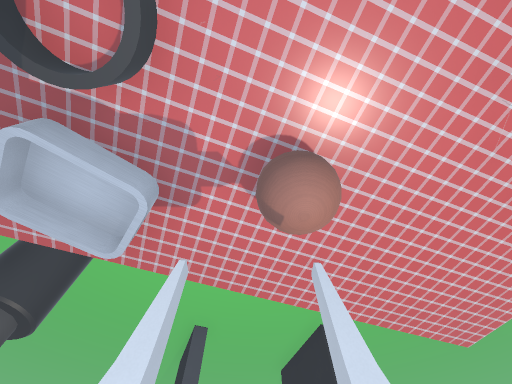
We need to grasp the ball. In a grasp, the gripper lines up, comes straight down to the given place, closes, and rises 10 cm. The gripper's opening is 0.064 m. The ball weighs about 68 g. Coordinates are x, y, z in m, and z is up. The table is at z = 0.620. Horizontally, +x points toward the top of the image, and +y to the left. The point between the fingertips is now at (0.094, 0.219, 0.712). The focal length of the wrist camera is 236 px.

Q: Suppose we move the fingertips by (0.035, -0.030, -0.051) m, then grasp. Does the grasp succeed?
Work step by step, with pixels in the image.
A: Open fingertips: (248, 162) and (350, 165)
Their height above the table: 0.041 m
Way in: clear.
The fingers overlap it by 0.008 m from their tips.
They only catch its edge, so the first finger pushes it aside.
Answer: No.
